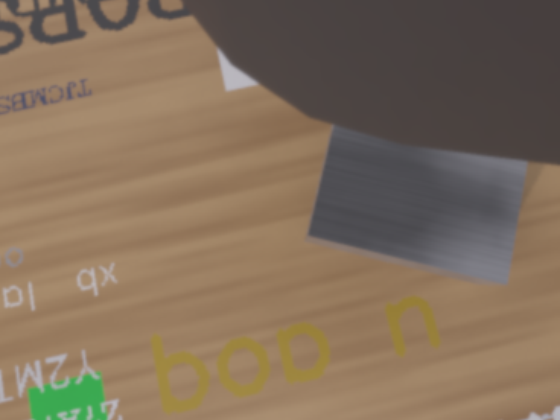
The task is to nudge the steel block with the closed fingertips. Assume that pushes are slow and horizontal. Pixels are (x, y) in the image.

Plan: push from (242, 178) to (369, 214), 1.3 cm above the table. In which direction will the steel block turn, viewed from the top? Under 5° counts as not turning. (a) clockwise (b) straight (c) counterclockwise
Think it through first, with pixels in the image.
In the image, it goes mostly right.
The center of mass is at (412, 195).
The push's line passes below the center of mass.
Pushing right, below the center of mass, turns it counterclockwise.
Answer: c
